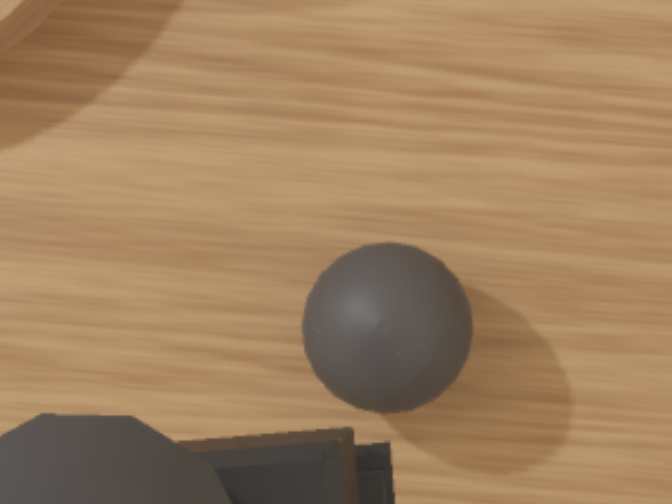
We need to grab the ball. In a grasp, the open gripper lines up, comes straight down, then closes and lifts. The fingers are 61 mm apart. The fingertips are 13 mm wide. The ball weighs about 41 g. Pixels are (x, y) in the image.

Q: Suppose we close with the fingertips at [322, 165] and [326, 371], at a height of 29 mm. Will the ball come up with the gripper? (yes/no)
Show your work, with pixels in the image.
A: Way in: a finger hits the ball at [345, 373].
Answer: no
